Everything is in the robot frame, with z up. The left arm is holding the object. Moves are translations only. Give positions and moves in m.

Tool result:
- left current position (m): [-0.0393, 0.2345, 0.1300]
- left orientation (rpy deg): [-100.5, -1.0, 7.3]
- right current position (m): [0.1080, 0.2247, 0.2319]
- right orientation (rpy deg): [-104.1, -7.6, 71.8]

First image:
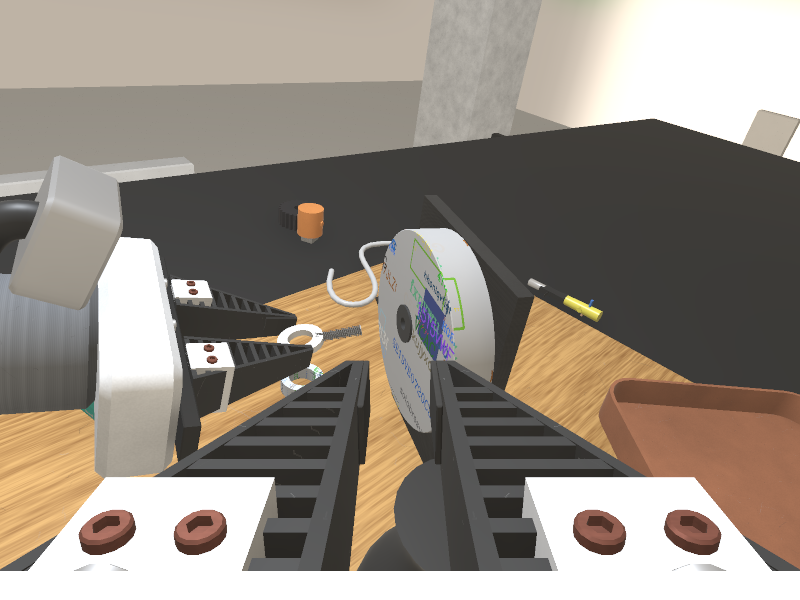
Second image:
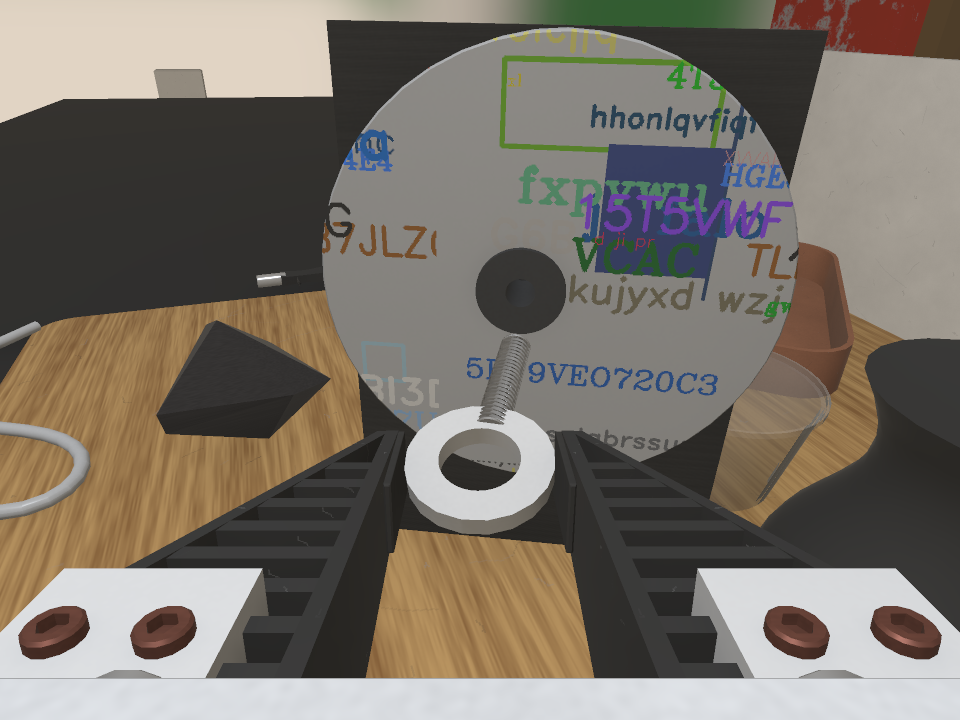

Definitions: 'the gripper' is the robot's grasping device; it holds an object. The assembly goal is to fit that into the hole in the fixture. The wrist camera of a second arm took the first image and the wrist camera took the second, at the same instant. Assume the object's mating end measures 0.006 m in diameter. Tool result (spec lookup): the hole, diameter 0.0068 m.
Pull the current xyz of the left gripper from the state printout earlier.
[-0.0393, 0.2345, 0.1300]
